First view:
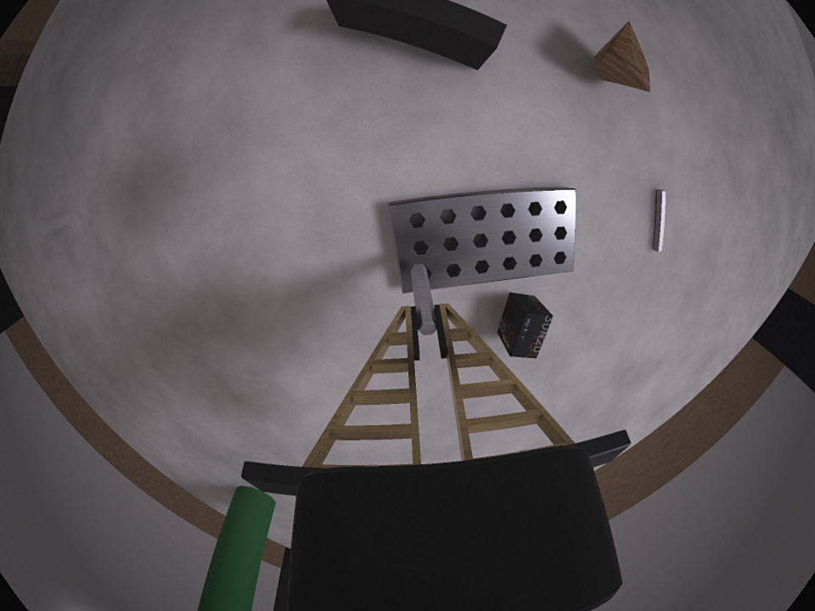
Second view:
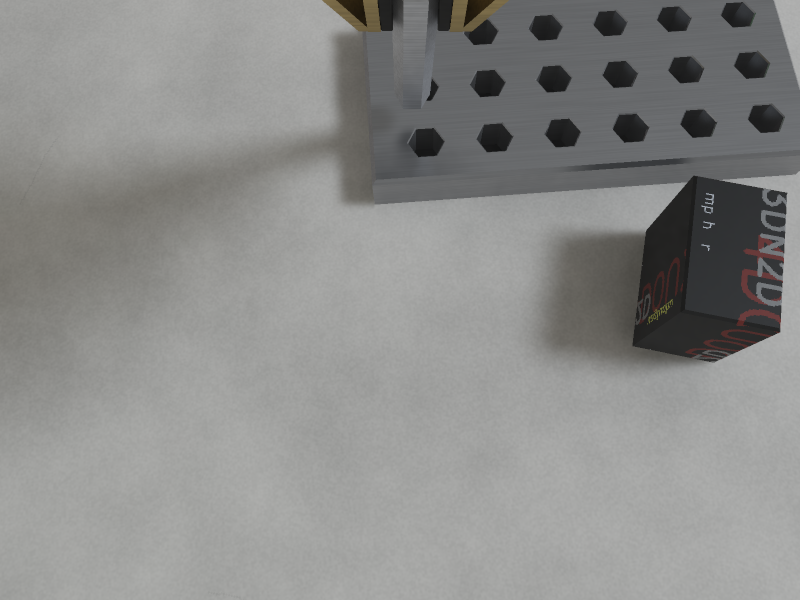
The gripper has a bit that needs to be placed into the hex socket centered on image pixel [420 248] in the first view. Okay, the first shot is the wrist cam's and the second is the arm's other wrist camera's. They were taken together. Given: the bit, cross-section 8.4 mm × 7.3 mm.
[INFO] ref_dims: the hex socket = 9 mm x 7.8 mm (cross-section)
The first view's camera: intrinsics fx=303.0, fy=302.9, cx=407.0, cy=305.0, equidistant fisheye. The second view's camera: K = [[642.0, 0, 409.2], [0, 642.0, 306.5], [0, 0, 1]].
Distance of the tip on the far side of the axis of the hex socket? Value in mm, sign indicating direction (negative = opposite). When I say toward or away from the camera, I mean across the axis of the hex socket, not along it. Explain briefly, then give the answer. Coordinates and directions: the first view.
The first view: tip at [418, 269], hex socket at [420, 248]
The second view: tip at [412, 94], hex socket at [420, 87]
Let g be the gap along the axis, d the offset away from the first view's camera, and s the offset to the right in the first view
s ≈ -3.5 mm
In the first view it looks 10.7 mm out along the axis: 0.27 g + 0.96 d + 0.04 s = 10.7
In the second view it looks -1.8 mm out along the axis: 0.58 g - 0.8 d + 0.13 s = -1.8
Solving: g = 9.6 mm, d = 8.6 mm
Answer: 8.6
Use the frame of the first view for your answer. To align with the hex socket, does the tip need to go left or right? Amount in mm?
right, 3.5 mm
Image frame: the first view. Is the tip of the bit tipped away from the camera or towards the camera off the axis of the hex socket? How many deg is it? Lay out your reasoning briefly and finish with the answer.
If it were straight, the bit would be seen about 19° from end-on
It's seen about 32° from end-on
Its back end leans 32 - 19 = 13° away from the camera, so its tip points towards the camera
Answer: towards, 13°
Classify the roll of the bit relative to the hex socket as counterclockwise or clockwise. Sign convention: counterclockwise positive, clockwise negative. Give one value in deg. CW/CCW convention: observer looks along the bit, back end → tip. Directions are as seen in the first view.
-5
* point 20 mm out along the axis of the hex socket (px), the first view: [423, 258]
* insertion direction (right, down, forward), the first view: [-0.02, -0.43, 0.90]
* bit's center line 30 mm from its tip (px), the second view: [414, 31]
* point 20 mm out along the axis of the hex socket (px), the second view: [421, 32]
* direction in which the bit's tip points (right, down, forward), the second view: [-0.01, 0.07, 1.00]
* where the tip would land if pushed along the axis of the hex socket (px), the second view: [412, 118]
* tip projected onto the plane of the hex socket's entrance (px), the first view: [417, 263]
